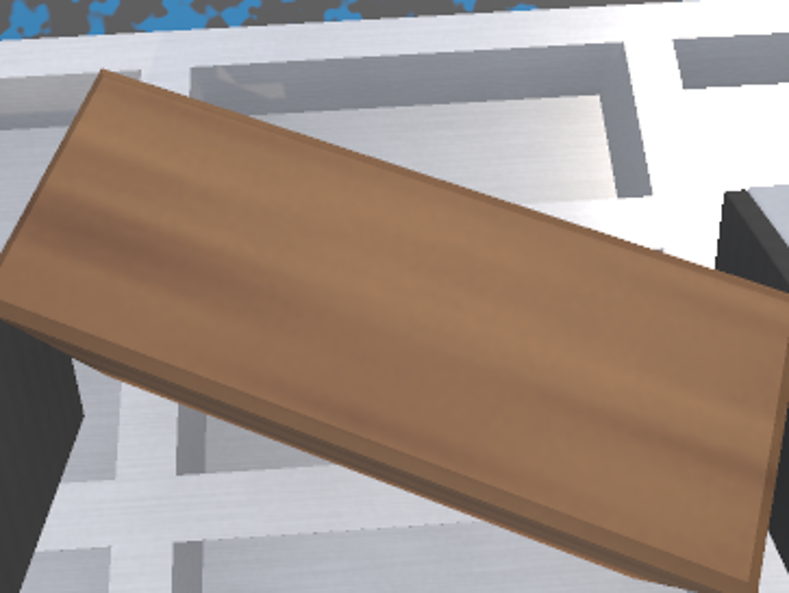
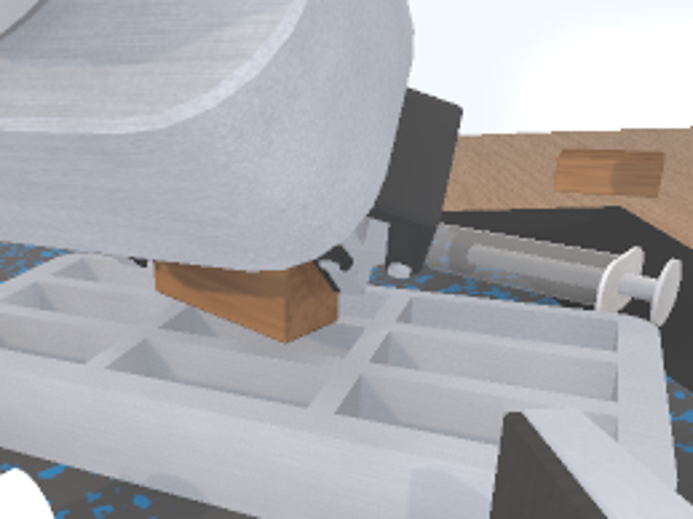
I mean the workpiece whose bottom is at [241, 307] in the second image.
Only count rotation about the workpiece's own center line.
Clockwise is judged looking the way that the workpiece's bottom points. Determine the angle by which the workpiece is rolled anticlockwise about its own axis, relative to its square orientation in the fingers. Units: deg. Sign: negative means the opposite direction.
-22.1
